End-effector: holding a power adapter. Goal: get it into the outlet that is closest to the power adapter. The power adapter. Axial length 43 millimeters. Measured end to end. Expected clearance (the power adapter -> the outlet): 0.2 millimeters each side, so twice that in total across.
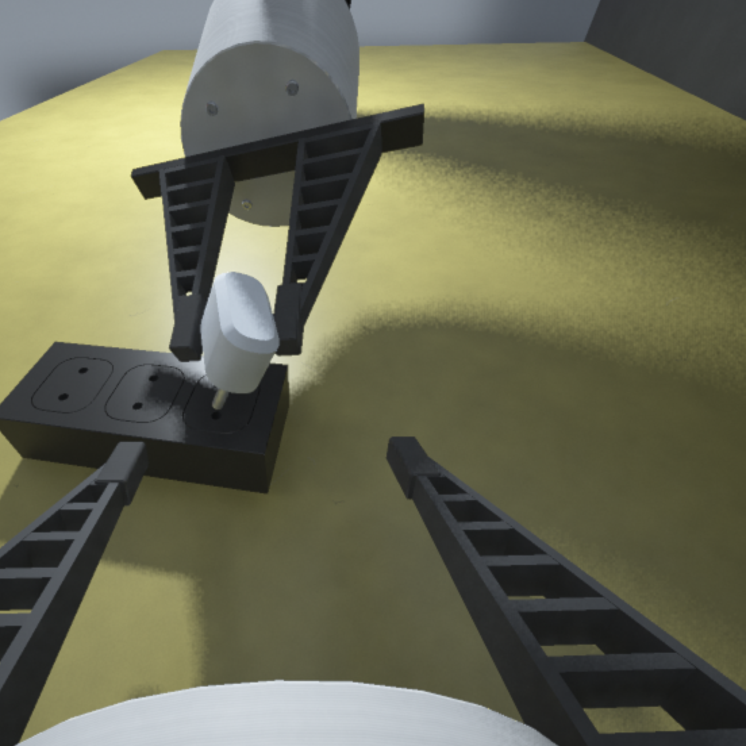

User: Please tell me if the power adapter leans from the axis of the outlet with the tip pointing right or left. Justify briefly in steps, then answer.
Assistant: Tip at [214, 387]
30 mm back along its center line: [237, 333]
If it were straight, that would be at [202, 324]
The difference has a component of 32.6 px right
At about 2.8 px/mm, that's 32.6 / 2.8 = 11.6 mm
Its tail end leans asin(11.6 / 30) = 23° that way, so its tip points left
Answer: Left
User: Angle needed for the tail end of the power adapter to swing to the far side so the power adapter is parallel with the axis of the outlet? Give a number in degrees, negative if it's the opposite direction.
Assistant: 9
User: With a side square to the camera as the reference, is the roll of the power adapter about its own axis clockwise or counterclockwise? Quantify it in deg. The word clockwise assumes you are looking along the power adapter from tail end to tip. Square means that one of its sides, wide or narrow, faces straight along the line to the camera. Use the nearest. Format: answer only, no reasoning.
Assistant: Counterclockwise, 22°
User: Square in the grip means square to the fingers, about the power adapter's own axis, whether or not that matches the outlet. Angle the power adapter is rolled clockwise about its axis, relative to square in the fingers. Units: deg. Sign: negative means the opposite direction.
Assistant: -23
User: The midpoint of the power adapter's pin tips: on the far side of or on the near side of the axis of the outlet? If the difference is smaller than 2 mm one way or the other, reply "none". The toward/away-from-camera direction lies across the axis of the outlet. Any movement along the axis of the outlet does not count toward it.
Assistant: Near side
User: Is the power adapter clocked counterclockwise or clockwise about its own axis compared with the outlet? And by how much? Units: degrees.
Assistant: Counterclockwise, 22°
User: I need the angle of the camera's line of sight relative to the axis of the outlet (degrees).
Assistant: 47°
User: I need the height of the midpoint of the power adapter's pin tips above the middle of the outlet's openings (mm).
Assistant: 12.6 mm
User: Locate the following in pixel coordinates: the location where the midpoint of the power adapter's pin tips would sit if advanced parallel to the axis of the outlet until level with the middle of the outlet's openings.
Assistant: [218, 409]
